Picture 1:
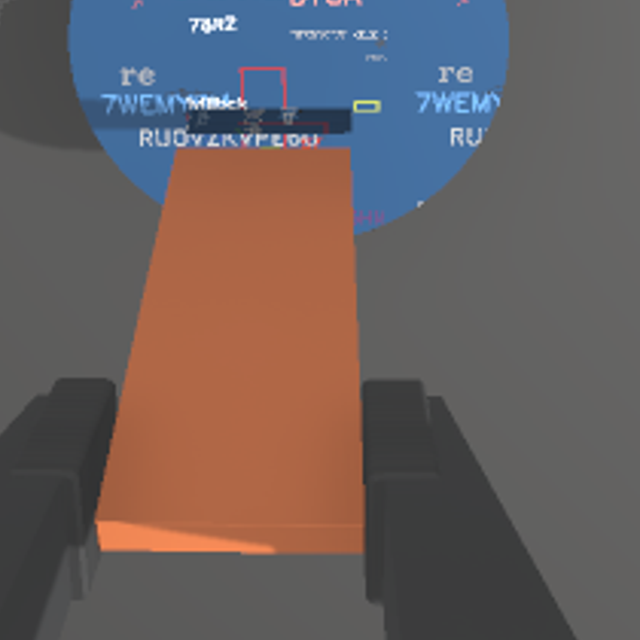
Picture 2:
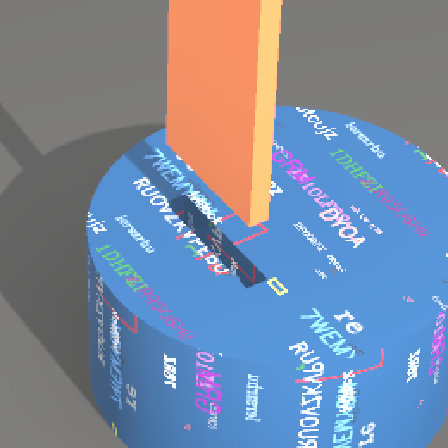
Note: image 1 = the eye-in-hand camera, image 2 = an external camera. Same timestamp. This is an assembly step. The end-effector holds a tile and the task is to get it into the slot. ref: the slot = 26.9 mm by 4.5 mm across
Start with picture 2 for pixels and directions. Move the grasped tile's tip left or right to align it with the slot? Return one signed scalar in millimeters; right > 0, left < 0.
+0.2
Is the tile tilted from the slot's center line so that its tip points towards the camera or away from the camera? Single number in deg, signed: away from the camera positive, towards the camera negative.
0
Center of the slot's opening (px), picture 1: (268, 121)
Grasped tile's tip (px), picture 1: (263, 158)
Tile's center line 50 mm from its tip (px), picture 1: (246, 348)
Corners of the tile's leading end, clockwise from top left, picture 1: (176, 147), (350, 146), (350, 169), (178, 170)
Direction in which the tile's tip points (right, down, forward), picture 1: [0.01, -0.45, 0.89]
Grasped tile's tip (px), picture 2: (216, 181)
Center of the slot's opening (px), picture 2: (215, 240)
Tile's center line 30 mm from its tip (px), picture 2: (221, 40)
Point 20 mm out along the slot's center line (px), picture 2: (218, 152)
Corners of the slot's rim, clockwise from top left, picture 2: (164, 202), (184, 194), (267, 279), (246, 288)
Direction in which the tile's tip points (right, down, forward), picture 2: [-0.02, 0.67, 0.75]
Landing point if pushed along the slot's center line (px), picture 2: (214, 239)
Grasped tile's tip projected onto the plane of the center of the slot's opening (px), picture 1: (267, 121)
